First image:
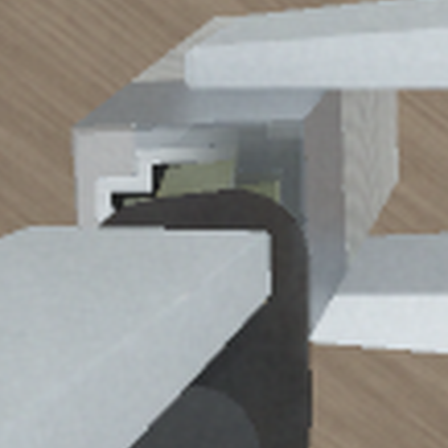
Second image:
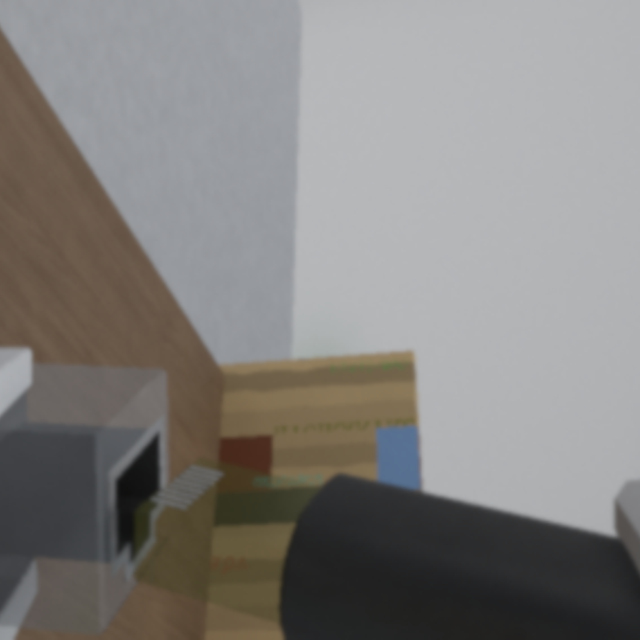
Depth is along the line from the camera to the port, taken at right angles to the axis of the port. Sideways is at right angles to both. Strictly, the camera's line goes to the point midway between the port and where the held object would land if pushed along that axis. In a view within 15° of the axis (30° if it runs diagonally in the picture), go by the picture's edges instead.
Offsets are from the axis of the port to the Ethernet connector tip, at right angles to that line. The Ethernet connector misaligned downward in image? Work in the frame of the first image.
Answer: No

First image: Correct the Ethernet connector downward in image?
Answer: Yes

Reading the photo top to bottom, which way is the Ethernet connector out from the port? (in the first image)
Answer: Toward the top

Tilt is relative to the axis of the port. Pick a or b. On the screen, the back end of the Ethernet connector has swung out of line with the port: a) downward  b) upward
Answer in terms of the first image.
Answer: b

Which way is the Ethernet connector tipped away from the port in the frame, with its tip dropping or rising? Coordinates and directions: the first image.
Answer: dropping

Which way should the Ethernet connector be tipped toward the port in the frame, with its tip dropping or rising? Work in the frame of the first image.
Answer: rising

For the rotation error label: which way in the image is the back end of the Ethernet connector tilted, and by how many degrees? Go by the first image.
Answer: Right, 12°

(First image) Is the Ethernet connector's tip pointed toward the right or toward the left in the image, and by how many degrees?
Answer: Toward the left, 12°

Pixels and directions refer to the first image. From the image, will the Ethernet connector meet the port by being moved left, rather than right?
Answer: Yes

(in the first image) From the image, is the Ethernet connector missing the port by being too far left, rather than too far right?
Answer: No
